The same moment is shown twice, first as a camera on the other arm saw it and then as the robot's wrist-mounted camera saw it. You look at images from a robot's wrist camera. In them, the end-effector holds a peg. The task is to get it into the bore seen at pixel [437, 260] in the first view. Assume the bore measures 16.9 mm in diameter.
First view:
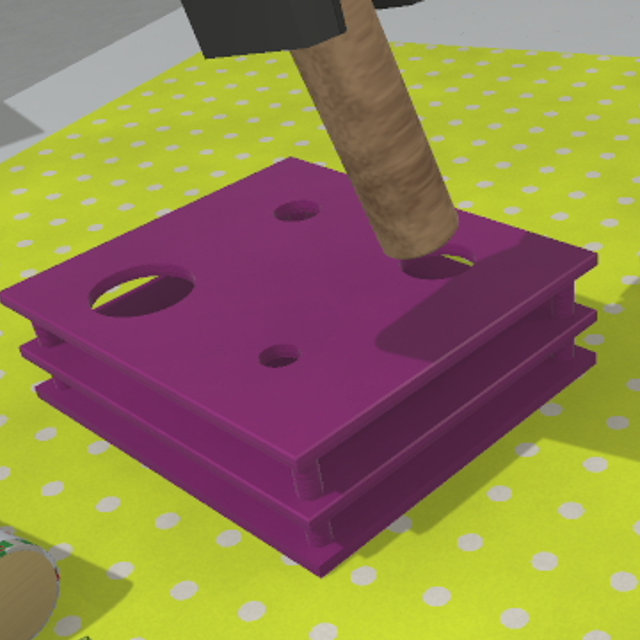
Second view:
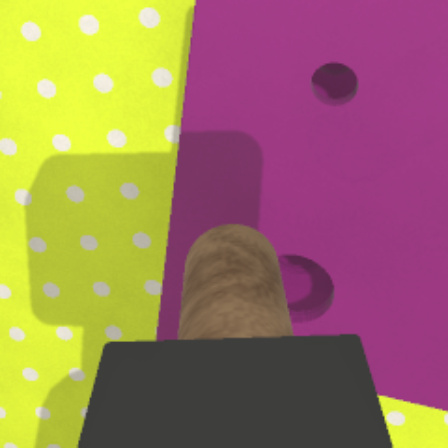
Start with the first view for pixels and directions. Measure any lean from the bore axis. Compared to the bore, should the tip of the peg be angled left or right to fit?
Left.
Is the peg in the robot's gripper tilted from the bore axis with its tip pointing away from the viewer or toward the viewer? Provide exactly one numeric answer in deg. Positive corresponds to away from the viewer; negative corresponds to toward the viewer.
3
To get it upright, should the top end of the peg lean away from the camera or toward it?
away
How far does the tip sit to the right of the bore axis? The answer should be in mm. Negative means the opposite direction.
-3
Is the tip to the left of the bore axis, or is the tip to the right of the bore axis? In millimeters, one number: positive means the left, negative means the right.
3
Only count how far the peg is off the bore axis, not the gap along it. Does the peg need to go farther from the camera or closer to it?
Farther from the camera, by 20 mm.
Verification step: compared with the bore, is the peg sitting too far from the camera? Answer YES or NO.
NO
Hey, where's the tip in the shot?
(421, 237)
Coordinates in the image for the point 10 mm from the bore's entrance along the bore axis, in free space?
(433, 218)
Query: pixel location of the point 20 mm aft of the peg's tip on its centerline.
(382, 146)
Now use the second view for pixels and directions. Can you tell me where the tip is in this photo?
(231, 266)
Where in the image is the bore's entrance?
(292, 289)
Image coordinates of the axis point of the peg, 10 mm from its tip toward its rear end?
(233, 299)
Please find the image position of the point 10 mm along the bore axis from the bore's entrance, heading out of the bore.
(288, 327)
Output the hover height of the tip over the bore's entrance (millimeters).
16 mm
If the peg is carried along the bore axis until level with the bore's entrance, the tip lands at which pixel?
(245, 211)
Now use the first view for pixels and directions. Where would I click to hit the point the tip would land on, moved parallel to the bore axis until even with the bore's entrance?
(428, 307)
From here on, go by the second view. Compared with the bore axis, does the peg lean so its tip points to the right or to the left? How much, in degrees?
Left, 9°
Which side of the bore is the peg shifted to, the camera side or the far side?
The camera side, 16 mm.
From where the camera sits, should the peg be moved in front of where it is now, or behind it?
behind
